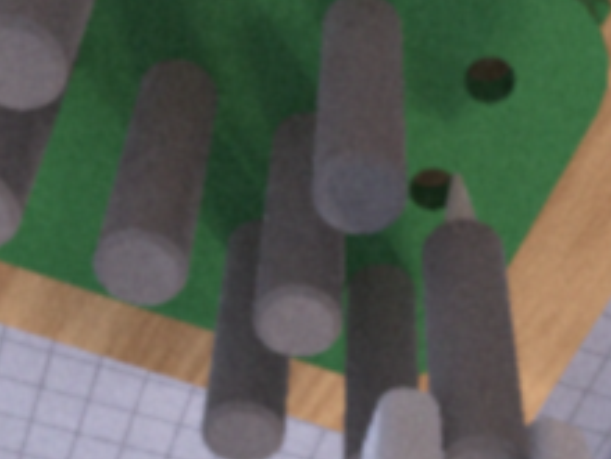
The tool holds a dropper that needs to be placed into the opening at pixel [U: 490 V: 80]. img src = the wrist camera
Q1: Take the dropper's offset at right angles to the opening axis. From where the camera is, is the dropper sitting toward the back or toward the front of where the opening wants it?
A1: back

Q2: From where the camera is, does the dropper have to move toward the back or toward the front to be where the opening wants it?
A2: front

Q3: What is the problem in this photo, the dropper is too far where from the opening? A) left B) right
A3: A

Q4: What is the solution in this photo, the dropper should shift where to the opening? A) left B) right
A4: B

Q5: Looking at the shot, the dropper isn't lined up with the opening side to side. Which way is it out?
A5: Left
